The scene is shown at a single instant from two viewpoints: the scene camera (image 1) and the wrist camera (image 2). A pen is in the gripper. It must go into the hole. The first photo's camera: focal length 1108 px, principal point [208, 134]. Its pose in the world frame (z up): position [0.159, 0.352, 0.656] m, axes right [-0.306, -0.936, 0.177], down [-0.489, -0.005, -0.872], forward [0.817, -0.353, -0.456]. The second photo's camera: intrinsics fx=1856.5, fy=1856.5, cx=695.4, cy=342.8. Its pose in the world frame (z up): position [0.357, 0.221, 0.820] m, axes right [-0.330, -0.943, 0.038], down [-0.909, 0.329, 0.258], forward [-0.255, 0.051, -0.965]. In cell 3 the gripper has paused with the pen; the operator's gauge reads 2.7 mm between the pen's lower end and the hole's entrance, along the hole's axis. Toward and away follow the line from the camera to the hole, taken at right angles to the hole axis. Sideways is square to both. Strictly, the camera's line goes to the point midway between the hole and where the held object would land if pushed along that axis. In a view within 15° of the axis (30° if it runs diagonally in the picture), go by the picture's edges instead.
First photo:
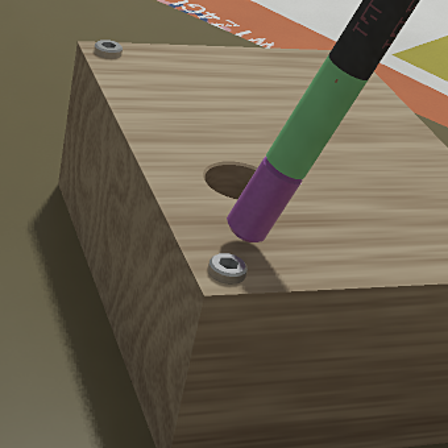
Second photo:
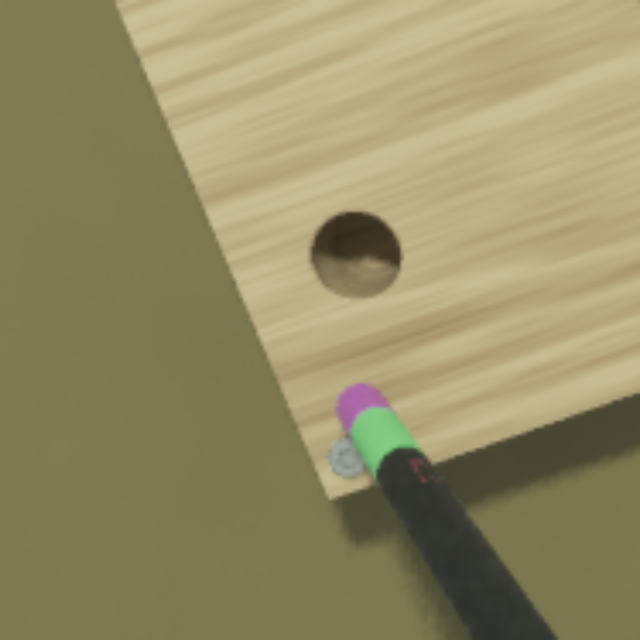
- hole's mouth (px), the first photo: [240, 180]
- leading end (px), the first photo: [243, 232]
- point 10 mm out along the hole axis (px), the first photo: [250, 132]
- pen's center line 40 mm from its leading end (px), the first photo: [373, 28]
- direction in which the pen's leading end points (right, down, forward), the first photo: [-0.47, 0.79, 0.40]
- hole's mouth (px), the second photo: [356, 256]
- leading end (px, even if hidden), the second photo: [359, 405]
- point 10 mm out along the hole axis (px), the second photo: [346, 272]
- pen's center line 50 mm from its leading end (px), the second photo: [431, 514]
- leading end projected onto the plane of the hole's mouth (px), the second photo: [362, 400]
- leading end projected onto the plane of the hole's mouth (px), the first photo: [240, 245]
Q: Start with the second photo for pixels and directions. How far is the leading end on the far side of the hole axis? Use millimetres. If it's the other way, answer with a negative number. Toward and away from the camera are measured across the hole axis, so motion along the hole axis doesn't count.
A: 18.6
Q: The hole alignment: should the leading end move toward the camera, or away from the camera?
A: toward
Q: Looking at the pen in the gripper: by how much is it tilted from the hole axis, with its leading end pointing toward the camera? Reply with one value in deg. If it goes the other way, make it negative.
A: -10
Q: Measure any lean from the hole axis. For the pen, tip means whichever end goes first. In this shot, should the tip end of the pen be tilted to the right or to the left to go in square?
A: It should be tilted to the right.
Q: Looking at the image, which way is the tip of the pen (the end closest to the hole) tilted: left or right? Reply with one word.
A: left
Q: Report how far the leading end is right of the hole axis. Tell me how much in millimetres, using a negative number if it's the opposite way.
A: 10.6
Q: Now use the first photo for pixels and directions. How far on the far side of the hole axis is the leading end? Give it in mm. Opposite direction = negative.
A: -21.2
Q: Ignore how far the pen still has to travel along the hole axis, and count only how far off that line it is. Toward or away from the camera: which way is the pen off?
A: Toward the camera
